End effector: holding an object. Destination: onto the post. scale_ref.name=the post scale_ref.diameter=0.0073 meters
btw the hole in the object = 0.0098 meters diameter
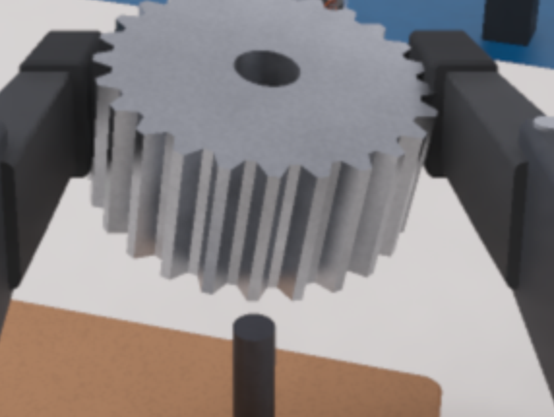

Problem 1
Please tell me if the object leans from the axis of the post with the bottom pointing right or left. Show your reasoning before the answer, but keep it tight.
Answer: Bottom at (248, 183)
20 mm back along its center line: (265, 76)
If it were straight, that would be at (248, 65)
The difference has a component of 17.1 px right
At about 6.81 px/mm, that's 17.1 / 6.81 = 2.5 mm
Its upper end leans asin(2.5 / 20) = 7° that way, so its bottom points left
Final answer: Left
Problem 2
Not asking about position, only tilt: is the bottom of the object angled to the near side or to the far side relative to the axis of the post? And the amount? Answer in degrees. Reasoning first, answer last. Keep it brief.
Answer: If it were straight, the object would be seen about 61° from end-on
It's seen about 51° from end-on
Its upper end leans 61 - 51 = 10° to the near side, so its bottom points to the far side
Final answer: 10° to the far side
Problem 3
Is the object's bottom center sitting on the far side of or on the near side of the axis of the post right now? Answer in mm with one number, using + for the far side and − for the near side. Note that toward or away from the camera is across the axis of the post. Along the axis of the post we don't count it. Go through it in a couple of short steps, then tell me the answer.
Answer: Bottom at (248, 183), post at (254, 326)
Gap along the axis ≈ 27.1 mm
Pushed straight on, it lands at (248, 326)
Its miss has a component of 0.1 px to the far side
Scale that way ≈ 3.78 px/mm
Offset = 0.1 / 3.78 = 0.0 mm
Final answer: 0.0
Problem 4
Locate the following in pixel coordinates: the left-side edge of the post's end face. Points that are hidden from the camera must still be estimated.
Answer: (232, 326)
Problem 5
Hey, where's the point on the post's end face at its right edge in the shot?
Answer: (275, 326)
